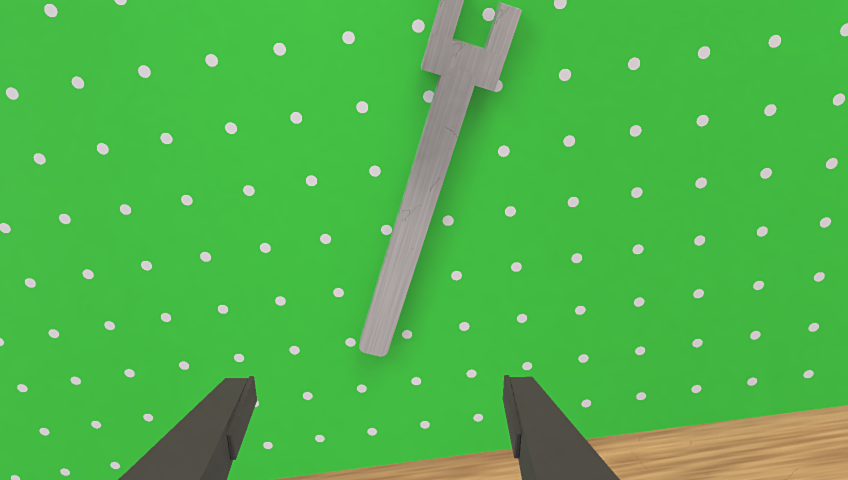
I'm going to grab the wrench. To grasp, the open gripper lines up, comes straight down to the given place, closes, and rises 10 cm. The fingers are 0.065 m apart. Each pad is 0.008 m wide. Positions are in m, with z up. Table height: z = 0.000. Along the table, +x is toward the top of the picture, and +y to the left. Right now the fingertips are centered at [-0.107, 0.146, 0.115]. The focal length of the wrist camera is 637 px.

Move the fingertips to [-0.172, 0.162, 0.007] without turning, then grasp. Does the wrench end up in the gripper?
No
